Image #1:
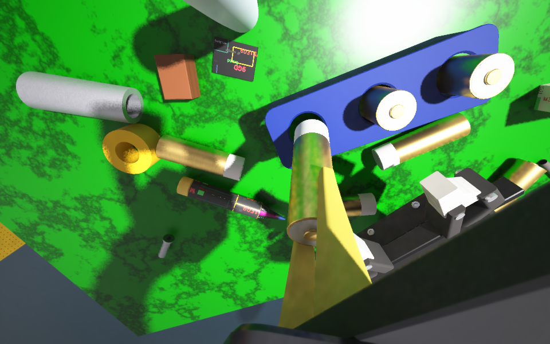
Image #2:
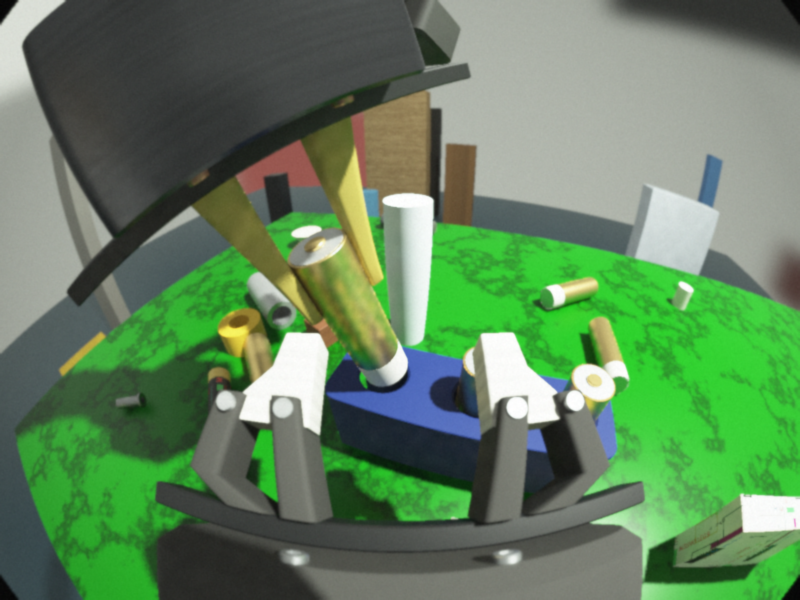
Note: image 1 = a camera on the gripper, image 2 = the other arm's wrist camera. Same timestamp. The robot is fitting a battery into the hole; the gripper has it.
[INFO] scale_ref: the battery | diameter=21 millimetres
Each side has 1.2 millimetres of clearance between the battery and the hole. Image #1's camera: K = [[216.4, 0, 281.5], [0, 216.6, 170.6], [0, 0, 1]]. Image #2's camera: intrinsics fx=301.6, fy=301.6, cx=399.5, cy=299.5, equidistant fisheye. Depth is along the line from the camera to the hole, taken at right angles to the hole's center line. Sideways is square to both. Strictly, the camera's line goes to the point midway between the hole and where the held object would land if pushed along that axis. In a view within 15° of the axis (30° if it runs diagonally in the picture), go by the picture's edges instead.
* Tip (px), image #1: x=311, y=133
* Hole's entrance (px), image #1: x=307, y=131
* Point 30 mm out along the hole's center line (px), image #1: x=313, y=146
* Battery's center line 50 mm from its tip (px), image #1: x=312, y=194
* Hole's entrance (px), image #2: x=383, y=373
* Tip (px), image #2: x=385, y=367
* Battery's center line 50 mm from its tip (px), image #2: x=340, y=290
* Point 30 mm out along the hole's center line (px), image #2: x=380, y=324
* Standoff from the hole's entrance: 5.6 mm
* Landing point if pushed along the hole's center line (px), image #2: x=386, y=375
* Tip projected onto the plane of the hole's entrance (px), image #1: x=310, y=131
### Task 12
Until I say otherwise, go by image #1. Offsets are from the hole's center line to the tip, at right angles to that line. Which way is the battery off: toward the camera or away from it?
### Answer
Away from the camera, 1.0 mm.
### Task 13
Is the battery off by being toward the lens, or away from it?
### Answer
Away from the lens, 1.0 mm.
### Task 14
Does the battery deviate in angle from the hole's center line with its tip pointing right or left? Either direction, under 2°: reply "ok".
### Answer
Right
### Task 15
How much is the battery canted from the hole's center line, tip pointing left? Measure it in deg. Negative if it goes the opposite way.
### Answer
-13
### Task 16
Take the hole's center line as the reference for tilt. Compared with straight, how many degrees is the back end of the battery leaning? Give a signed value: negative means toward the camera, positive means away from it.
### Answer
+14°
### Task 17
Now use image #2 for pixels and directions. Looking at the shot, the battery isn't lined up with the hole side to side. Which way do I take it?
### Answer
Left
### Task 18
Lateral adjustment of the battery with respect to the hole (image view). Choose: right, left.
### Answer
Left
